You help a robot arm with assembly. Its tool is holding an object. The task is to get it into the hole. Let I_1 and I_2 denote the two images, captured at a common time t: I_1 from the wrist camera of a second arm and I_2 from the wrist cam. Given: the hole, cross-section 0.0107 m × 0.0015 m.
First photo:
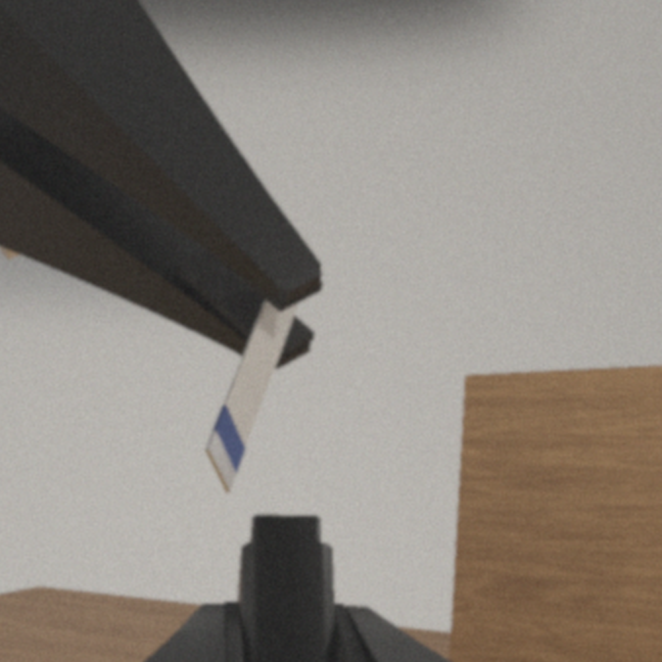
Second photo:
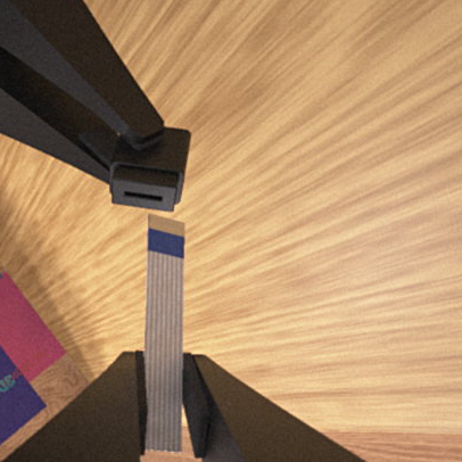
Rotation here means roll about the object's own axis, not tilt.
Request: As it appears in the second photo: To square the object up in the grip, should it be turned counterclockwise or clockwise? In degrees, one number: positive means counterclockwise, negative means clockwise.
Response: 22.8
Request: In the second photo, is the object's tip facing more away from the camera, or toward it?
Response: away
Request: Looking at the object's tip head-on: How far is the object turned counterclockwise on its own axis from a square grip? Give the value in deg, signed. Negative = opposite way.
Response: 22.8
